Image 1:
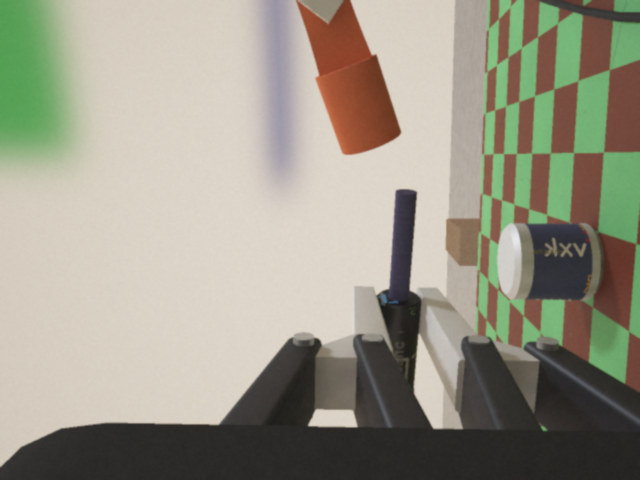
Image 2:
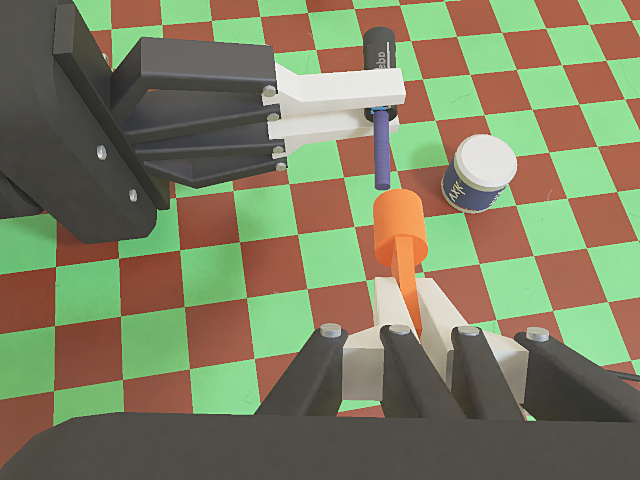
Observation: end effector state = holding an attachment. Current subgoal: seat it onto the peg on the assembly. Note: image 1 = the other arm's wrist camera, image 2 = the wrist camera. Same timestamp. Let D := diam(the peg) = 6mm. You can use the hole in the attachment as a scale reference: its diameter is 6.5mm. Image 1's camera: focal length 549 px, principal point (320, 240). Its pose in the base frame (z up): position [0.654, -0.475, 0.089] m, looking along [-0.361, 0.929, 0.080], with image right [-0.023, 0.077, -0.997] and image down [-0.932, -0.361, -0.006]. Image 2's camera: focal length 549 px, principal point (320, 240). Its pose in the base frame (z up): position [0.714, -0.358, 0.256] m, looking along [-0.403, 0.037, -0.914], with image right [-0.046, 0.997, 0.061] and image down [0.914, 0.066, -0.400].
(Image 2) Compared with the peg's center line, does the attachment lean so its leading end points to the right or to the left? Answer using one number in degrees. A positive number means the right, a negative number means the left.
-1.9

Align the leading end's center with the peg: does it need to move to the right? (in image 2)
no

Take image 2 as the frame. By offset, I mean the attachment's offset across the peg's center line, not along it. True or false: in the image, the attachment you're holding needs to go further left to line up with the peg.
True

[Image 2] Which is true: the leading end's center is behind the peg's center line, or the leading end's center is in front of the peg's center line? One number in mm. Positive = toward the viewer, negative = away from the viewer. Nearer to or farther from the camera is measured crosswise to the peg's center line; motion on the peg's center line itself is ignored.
9

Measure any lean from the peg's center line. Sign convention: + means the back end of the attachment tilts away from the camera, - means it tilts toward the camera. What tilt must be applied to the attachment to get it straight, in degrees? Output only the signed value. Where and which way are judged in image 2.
+21.3

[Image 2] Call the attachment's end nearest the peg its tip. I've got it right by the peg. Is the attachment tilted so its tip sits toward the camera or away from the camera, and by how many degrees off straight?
Tip away from the camera, 21.3°

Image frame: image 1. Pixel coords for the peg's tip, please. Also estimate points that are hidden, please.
(406, 191)

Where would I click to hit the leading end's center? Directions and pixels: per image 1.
(371, 143)

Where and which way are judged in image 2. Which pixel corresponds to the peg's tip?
(382, 187)

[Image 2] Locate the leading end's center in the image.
(397, 206)

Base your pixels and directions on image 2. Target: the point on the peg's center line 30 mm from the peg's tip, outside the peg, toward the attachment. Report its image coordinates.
(384, 262)

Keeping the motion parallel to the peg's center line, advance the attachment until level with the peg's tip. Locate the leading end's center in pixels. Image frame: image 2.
(396, 174)

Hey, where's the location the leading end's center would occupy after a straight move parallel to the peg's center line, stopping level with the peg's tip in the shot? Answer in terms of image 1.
(369, 187)

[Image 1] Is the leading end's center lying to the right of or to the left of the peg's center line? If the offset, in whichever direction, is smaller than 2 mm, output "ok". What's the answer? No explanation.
left

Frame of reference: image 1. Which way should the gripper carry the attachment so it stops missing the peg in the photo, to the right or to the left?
It should carry it to the right.
